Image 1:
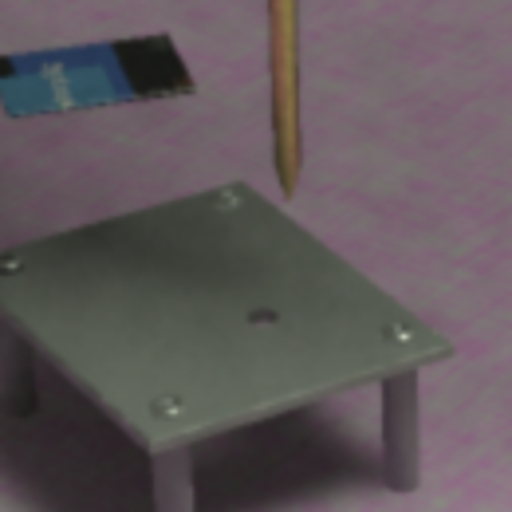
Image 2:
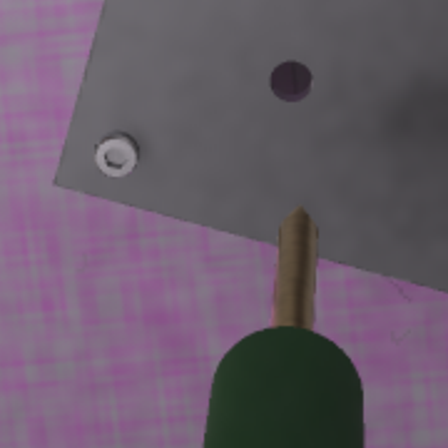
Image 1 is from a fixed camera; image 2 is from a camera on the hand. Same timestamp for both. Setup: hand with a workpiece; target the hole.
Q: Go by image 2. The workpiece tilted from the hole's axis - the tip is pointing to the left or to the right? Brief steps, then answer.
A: Tip at [300, 207]
30 mm back along its center line: [289, 366]
If it were straight, that would be at [302, 372]
The difference has a component of 12.9 px to the left
At about 12.49 px/mm, that's 12.9 / 12.49 = 1.0 mm
Its tail end leans asin(1.0 / 30) = 2° that way, so its tip points to the right
=> Right

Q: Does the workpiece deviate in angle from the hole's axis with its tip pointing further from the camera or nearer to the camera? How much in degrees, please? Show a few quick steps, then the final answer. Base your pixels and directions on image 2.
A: Tip at [300, 207]
30 mm back along its center line: [289, 366]
If it were straight, that would be at [302, 372]
The difference has a component of 5.3 px nearer to the camera
At about 11.63 px/mm, that's 5.3 / 11.63 = 0.5 mm
Its tail end leans asin(0.5 / 30) = 1° that way, so its tip points further from the camera
=> Further, 1°

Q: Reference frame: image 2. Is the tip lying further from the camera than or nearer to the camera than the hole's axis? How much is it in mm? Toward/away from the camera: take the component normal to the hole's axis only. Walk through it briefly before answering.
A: Image 2: tip at [300, 207], hole at [291, 81]
Image 1: tip at [288, 201], hole at [262, 317]
Let g be the gap along the axis, d the offset away from image 2's camera, and s the offset to the right in image 2
s ≈ 0.8 mm
In image 2 it looks 11.7 mm out along the axis: 0.37 g + 0.93 d = 11.7
In image 1 it looks 15.5 mm out along the axis: 0.87 g + 0.34 d + 0.35 s = 15.5
Solving: g = 14.9 mm, d = 6.7 mm
=> Further, 6.7 mm
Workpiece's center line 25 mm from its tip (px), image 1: [283, 35]
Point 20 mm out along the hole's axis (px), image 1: [255, 185]
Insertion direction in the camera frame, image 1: [0.00, 0.88, 0.48]
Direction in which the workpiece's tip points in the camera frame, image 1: [-0.01, 0.86, 0.51]
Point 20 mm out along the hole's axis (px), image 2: [291, 163]
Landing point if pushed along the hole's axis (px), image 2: [299, 144]
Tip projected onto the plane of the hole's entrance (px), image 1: [293, 296]

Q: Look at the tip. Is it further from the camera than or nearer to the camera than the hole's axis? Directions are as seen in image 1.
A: Further

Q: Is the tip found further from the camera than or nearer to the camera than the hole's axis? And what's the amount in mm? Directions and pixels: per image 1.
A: Further, 5.3 mm
